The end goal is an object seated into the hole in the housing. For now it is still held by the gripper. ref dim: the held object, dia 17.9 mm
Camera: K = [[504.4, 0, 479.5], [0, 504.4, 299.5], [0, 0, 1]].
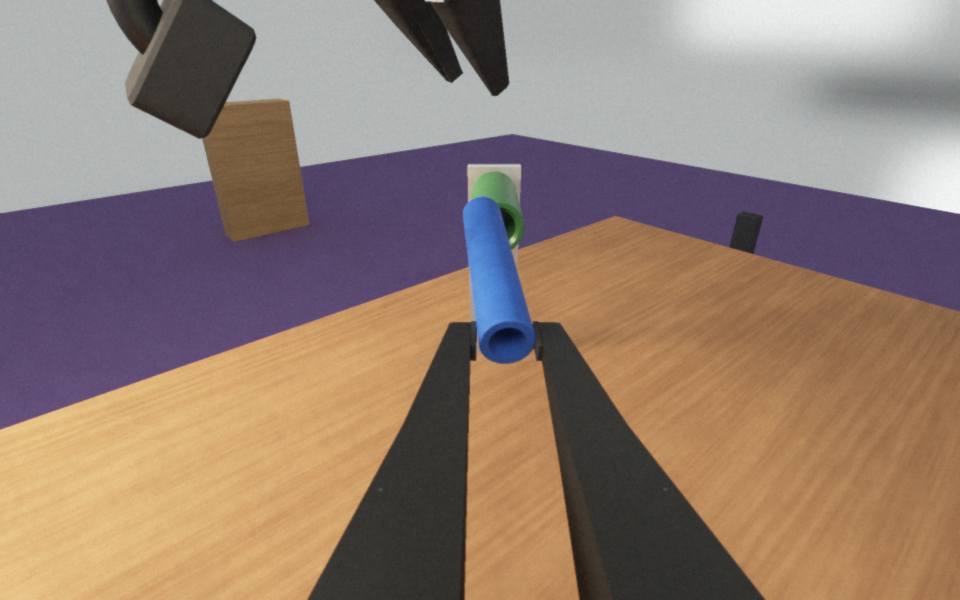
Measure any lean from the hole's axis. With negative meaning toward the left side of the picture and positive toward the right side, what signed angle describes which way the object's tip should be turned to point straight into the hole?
+4.2°

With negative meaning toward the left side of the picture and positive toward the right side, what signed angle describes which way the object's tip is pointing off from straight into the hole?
-4.2°

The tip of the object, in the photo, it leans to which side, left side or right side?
left

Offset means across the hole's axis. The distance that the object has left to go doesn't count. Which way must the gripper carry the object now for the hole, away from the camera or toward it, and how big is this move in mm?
Away from the camera, 9.7 mm.

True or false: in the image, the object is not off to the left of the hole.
False

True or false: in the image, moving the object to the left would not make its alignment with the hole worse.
False

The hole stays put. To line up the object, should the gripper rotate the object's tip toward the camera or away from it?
Rotate the tip 6.5° away from the camera.

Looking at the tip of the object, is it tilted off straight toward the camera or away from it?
Toward
